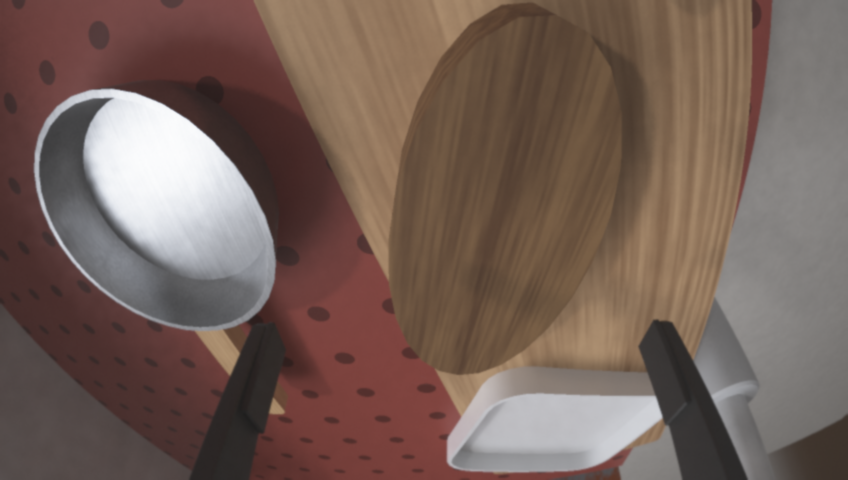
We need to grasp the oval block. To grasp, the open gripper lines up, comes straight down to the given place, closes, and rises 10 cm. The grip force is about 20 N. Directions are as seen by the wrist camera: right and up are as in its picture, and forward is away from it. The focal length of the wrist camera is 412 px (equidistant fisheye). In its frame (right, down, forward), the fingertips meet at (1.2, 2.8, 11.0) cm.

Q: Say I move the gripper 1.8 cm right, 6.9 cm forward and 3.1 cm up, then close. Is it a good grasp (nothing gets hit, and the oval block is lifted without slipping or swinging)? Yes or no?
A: Yes
